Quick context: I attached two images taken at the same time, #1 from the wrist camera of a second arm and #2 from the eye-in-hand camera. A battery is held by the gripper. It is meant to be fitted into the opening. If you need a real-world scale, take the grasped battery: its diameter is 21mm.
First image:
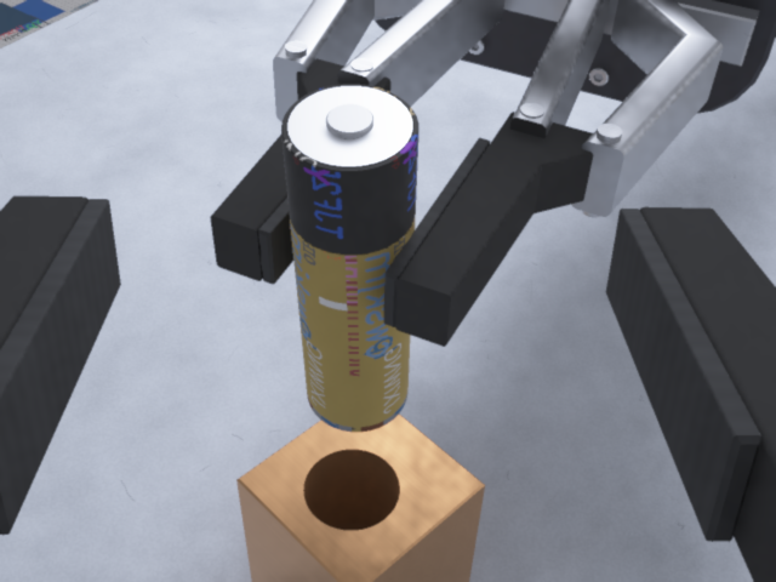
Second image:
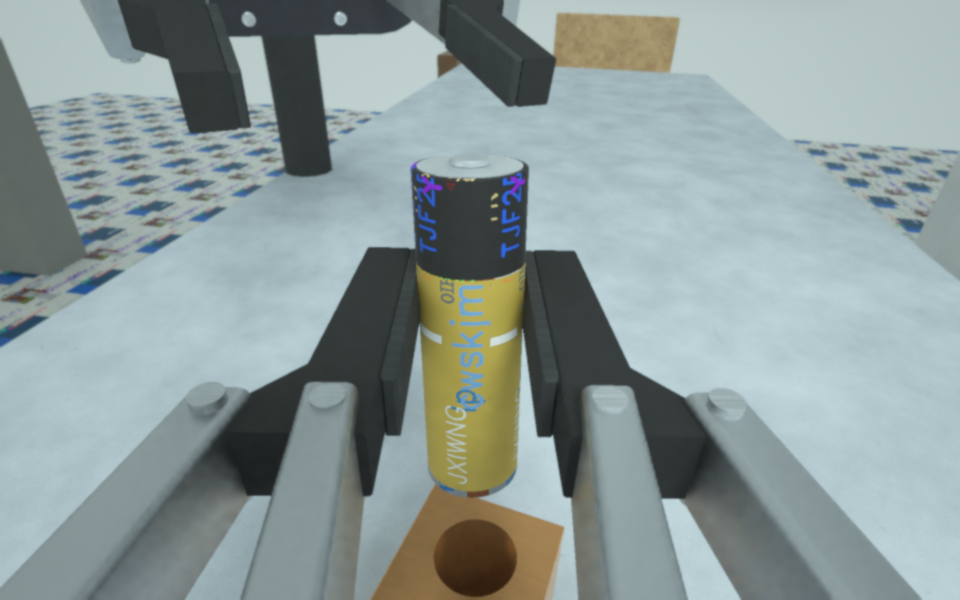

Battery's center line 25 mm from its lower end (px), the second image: (471, 375)
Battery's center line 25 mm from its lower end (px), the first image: (355, 313)

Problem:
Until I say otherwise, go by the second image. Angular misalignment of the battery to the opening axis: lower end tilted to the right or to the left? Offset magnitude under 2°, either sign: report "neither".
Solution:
neither
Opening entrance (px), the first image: (351, 488)
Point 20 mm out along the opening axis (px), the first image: (351, 436)
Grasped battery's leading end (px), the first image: (357, 390)
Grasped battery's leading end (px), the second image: (472, 464)
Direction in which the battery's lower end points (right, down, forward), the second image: [0.00, 0.90, 0.44]
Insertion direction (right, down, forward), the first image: [-0.02, 0.72, 0.70]
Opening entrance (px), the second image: (475, 555)

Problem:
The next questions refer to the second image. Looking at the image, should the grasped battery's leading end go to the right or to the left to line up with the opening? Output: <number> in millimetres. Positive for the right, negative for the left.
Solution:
+1.3

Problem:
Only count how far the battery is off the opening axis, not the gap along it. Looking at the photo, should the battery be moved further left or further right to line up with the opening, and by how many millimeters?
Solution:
Further right, 1.3 mm
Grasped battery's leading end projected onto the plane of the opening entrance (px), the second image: (470, 556)

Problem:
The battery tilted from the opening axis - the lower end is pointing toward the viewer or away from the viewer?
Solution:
Toward

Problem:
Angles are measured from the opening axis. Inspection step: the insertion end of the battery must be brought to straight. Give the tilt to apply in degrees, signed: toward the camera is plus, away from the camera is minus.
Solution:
-5°
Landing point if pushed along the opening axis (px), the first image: (357, 489)
